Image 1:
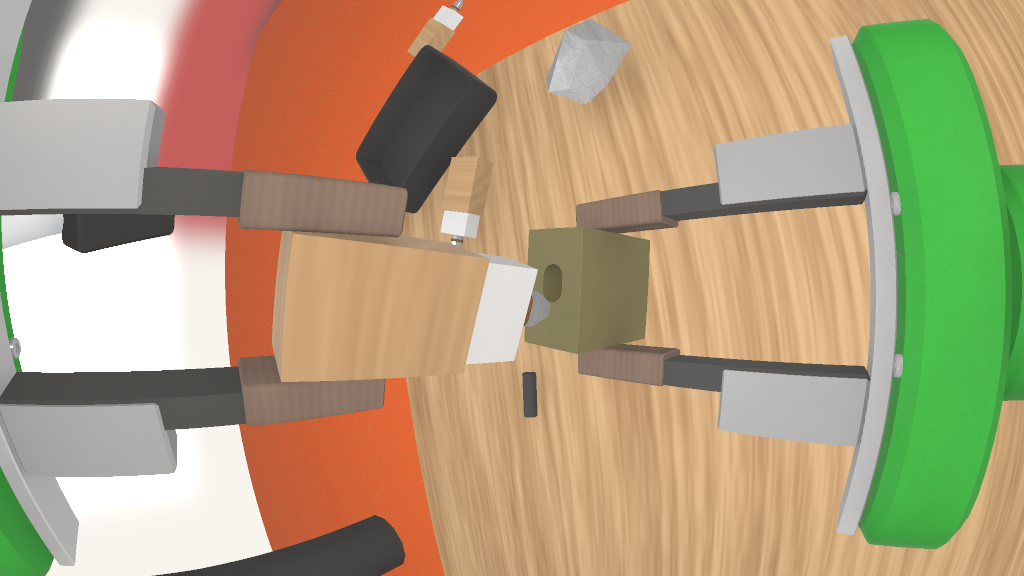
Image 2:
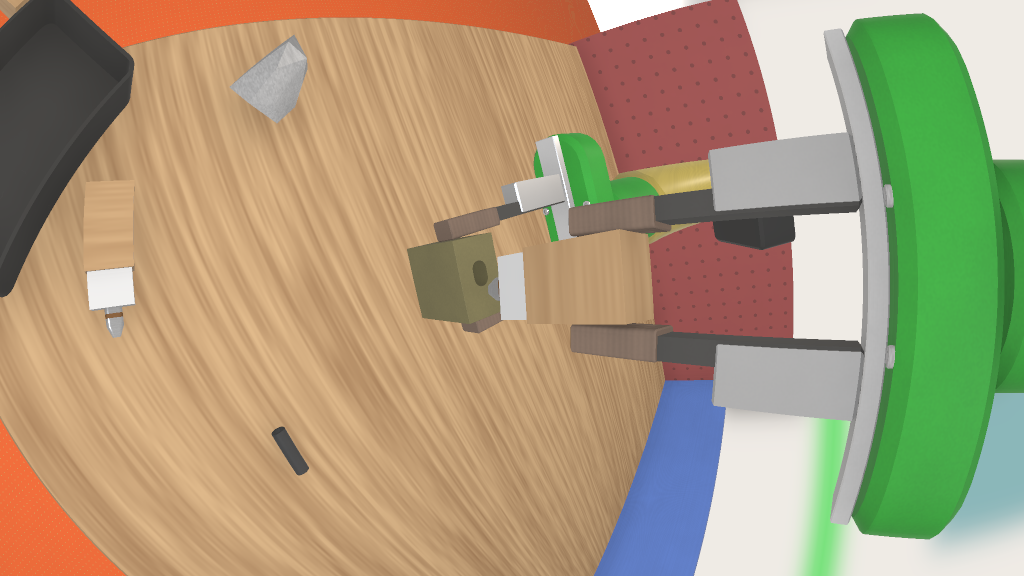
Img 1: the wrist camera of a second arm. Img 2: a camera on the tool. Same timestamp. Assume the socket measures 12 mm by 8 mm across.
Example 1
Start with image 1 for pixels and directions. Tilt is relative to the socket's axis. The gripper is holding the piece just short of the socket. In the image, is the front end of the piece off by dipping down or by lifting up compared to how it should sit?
down
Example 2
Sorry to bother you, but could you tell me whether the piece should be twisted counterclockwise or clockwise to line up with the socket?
Counterclockwise
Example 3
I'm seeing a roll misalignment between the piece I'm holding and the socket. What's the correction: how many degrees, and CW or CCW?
13° CCW
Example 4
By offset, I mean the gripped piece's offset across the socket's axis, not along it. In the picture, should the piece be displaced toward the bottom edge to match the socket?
No
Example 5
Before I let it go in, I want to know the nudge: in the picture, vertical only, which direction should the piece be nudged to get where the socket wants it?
Up
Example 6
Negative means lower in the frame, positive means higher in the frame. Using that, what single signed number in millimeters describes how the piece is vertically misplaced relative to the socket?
-8.2 mm
